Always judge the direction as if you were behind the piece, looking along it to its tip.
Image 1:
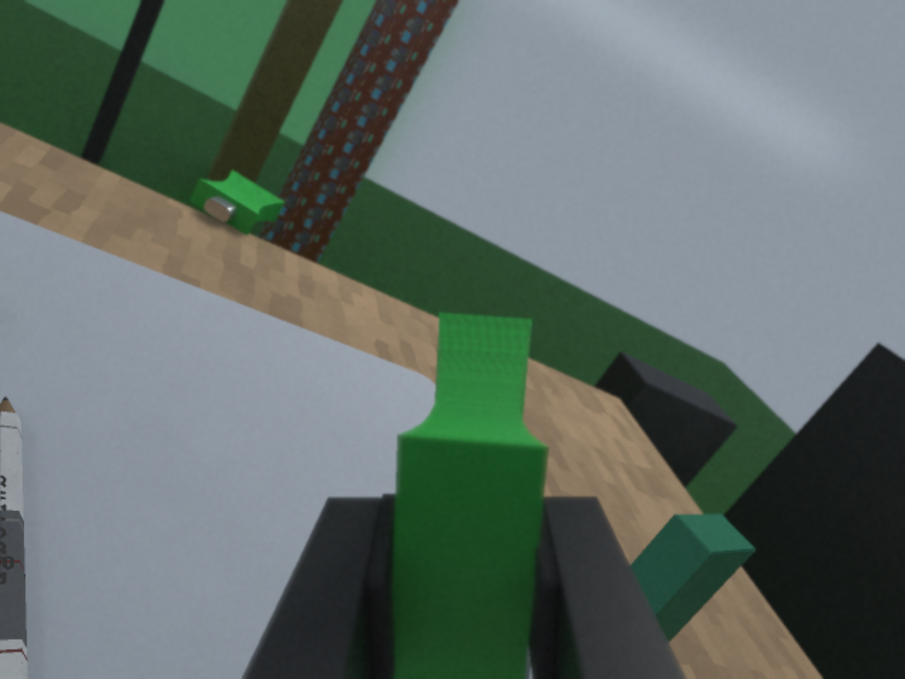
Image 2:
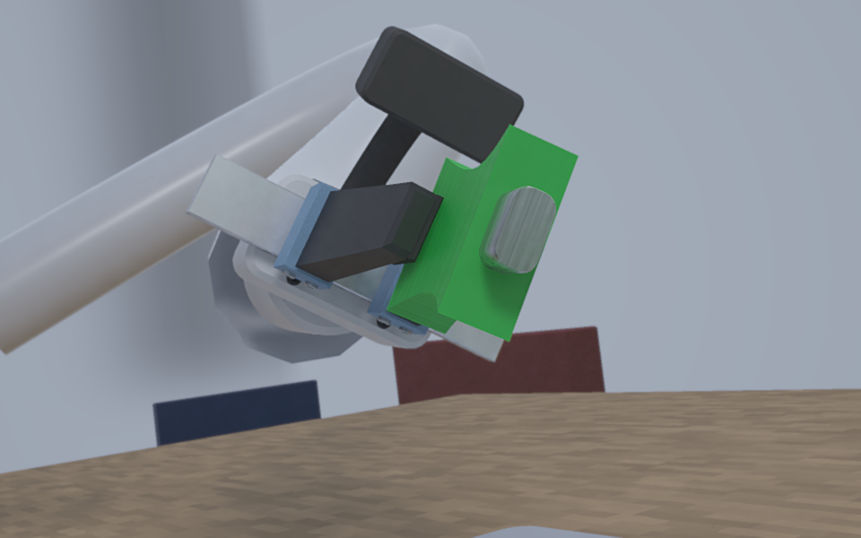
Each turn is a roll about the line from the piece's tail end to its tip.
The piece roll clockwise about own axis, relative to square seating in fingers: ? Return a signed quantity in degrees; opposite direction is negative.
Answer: 3.6

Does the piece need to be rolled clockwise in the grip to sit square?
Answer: no
